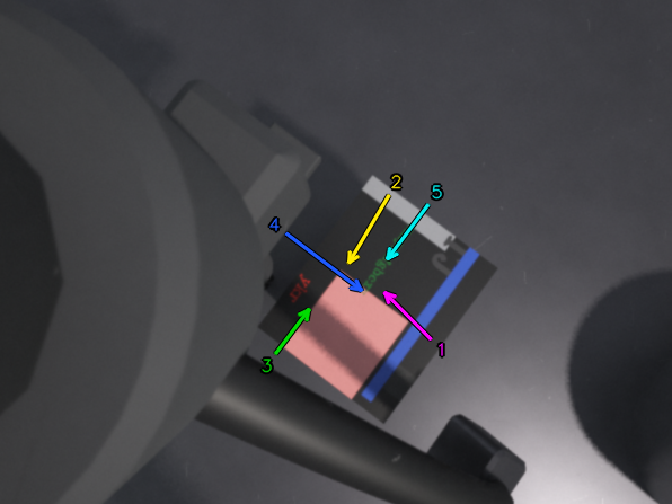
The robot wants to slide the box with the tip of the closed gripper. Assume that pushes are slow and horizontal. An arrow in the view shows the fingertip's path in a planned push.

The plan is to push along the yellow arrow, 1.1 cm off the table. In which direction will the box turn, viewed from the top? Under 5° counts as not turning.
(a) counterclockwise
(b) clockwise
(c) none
a
